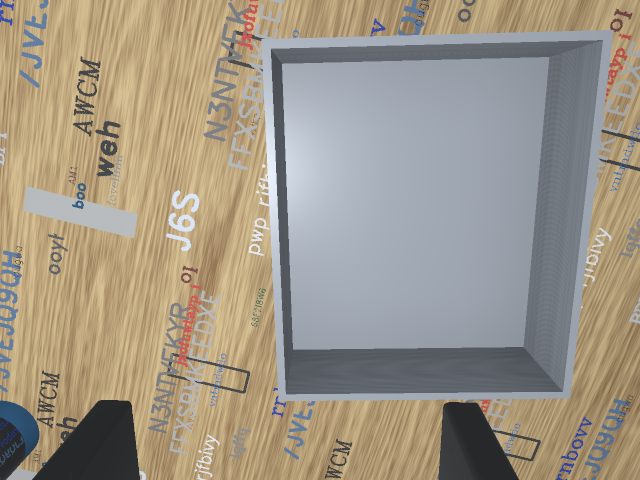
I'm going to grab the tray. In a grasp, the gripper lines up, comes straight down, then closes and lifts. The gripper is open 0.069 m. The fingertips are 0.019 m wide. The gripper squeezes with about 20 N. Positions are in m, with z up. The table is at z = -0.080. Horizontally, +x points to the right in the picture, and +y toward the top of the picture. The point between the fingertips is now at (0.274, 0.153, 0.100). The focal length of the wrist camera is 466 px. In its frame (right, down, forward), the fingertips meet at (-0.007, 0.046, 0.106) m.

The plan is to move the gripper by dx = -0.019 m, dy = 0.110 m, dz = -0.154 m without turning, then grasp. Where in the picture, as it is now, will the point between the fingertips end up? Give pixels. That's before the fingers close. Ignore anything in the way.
(272, 43)

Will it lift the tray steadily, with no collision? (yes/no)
no

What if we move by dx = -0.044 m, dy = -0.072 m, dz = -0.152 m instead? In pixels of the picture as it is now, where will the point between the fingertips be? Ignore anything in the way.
(236, 377)

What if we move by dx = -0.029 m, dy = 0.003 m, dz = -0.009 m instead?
(173, 408)

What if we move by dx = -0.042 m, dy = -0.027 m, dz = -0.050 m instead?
(181, 413)

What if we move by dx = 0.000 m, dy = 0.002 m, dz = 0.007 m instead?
(284, 454)

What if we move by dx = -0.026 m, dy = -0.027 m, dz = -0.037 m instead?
(218, 440)

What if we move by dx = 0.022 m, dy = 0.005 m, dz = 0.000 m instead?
(383, 427)

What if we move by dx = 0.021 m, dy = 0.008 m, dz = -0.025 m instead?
(370, 359)
